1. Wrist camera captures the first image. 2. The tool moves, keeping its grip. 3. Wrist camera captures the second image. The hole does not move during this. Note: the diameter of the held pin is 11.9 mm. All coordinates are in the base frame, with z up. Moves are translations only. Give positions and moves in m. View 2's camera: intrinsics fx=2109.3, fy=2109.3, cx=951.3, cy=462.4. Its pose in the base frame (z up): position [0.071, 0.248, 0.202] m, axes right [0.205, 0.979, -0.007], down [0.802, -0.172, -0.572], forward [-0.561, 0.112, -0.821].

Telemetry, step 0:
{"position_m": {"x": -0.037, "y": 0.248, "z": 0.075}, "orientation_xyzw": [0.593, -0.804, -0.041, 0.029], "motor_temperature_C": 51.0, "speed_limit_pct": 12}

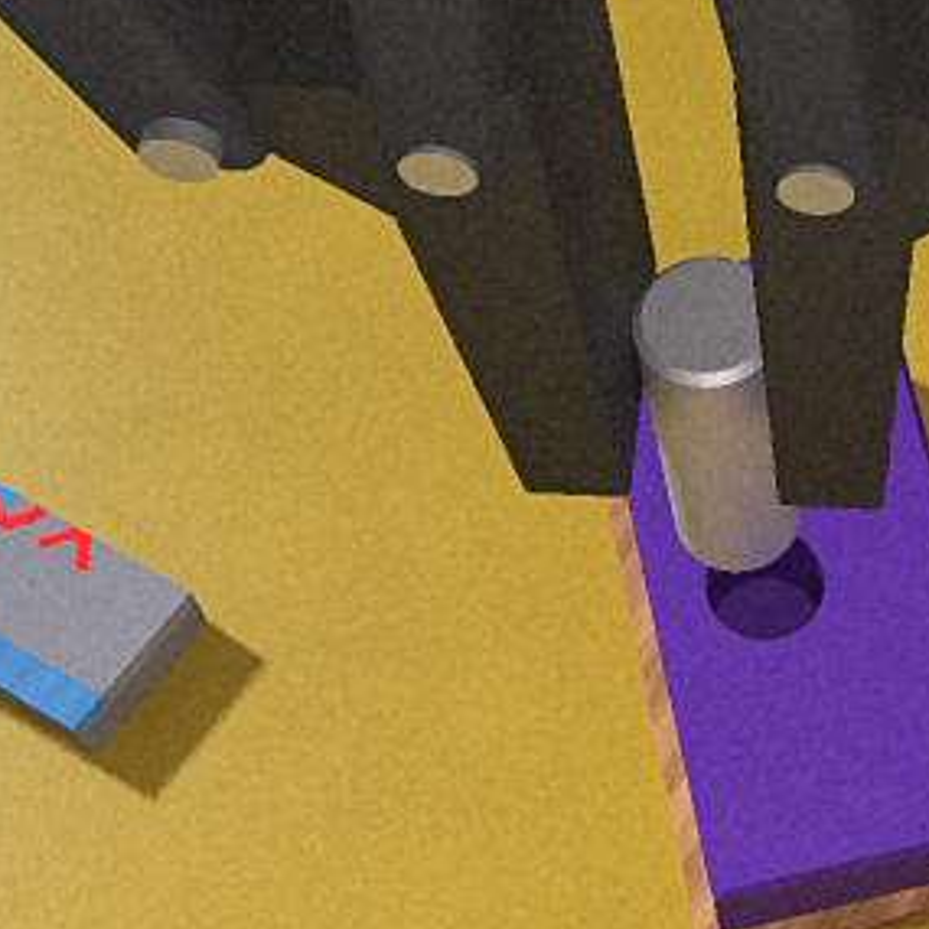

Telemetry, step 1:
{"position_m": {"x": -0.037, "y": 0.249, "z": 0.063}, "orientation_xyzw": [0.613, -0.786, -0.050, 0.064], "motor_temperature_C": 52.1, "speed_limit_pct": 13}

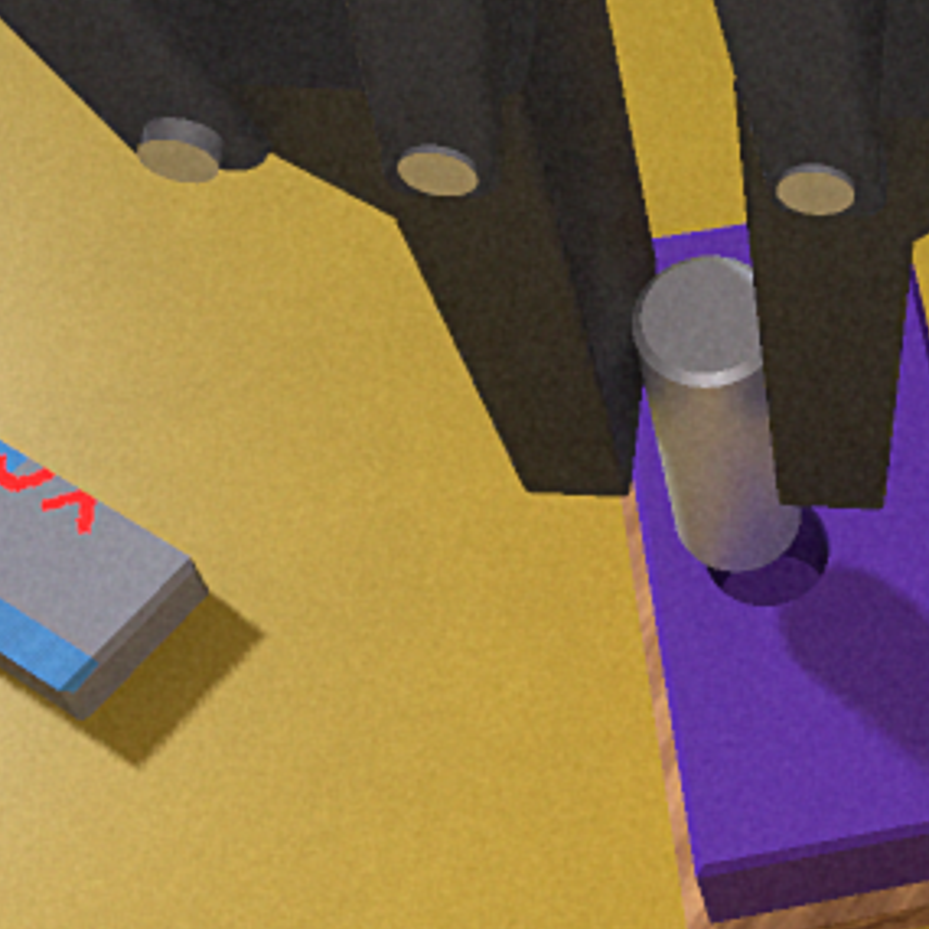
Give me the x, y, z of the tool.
{"x": -0.037, "y": 0.249, "z": 0.063}
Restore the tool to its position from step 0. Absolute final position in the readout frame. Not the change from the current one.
{"x": -0.037, "y": 0.248, "z": 0.075}
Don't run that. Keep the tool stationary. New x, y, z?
{"x": -0.037, "y": 0.249, "z": 0.063}
